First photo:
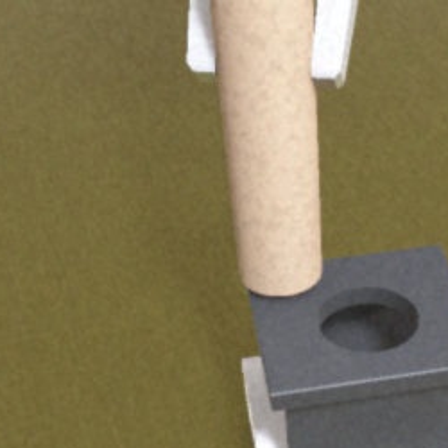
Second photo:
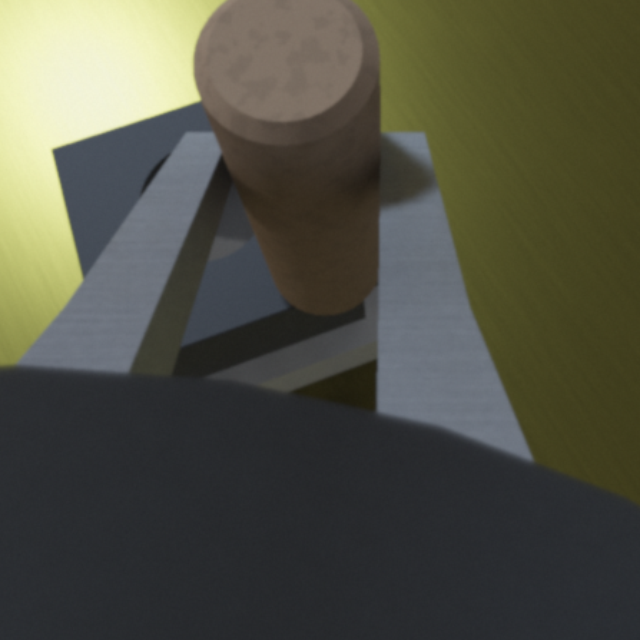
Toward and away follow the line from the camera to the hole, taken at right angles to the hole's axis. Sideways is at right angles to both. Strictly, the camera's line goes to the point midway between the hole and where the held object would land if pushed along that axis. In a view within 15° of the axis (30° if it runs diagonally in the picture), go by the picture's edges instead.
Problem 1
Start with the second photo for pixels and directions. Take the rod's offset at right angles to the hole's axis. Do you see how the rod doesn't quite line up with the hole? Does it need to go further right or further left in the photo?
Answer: It needs to go further left.
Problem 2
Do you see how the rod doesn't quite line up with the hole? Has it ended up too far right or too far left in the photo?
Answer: It's ended up too far right.
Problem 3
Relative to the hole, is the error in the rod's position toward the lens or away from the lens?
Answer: Toward the lens
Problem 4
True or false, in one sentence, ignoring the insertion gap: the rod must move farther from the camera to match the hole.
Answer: True, it must move farther from the camera.
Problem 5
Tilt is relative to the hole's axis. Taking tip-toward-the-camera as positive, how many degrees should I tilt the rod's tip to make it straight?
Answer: 2 degrees
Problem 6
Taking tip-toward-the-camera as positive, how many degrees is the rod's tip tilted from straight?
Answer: -2 degrees
